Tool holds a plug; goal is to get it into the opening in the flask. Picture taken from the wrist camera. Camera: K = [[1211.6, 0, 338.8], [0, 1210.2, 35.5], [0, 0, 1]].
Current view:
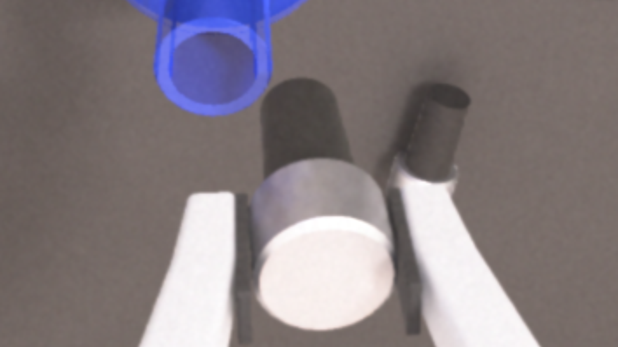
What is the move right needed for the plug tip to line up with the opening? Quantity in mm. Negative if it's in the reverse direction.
-16

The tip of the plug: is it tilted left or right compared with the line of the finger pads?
Left
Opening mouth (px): (213, 68)
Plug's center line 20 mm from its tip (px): (310, 177)
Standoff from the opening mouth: 11 mm

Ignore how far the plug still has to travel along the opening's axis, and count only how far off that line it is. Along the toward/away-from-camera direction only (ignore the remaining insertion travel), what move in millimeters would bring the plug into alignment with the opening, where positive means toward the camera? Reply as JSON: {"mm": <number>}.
{"mm": 2}
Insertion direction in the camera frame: [-0.08, -0.53, 0.84]
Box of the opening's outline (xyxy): [168, 31, 257, 105]
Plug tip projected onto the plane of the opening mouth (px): (296, 77)
